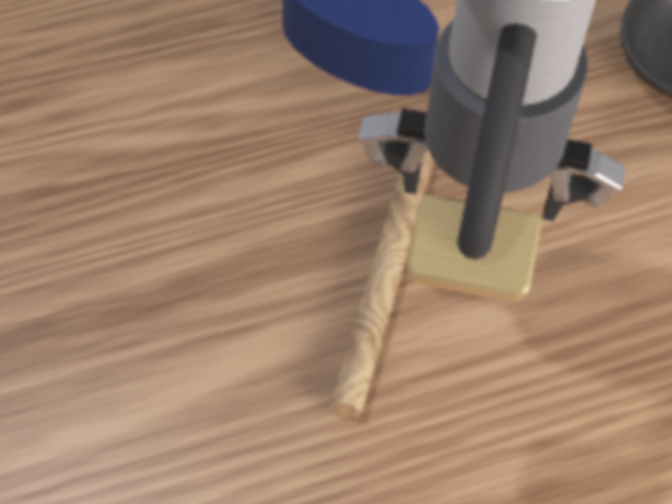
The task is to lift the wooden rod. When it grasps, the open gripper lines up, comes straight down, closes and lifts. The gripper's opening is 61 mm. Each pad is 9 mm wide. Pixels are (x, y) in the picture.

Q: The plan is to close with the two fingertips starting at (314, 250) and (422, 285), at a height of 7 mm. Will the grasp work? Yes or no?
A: Yes
